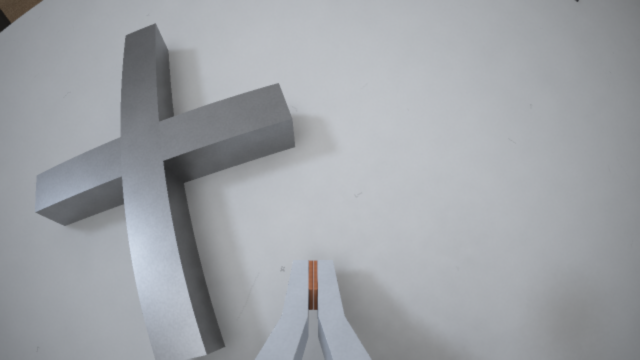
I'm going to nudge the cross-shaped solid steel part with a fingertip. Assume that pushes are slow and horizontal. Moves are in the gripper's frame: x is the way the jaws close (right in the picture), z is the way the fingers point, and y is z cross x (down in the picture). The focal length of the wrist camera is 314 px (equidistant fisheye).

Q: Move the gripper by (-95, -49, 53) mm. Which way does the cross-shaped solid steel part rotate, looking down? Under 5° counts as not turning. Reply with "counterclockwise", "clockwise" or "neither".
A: counterclockwise

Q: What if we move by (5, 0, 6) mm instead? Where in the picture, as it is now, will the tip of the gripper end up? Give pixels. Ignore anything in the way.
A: (325, 259)
